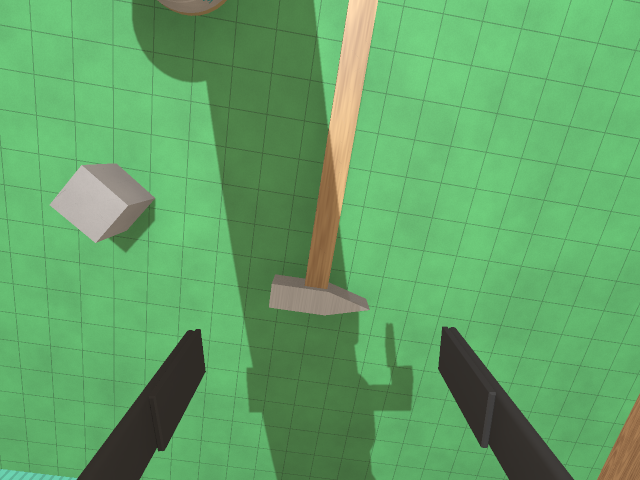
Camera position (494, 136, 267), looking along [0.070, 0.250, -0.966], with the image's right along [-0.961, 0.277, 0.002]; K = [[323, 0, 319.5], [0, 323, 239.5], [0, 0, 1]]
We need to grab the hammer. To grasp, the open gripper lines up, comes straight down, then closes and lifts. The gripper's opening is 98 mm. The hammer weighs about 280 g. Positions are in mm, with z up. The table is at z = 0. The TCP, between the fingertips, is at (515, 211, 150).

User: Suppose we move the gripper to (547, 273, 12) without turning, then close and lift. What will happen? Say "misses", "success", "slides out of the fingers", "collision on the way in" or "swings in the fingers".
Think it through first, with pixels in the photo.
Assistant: Open fingertips: (249, 326) and (360, 325)
Their height above the table: 12 mm
Way in: clear.
Between the pads: nothing. They close 5 mm to the side of it.
Answer: misses
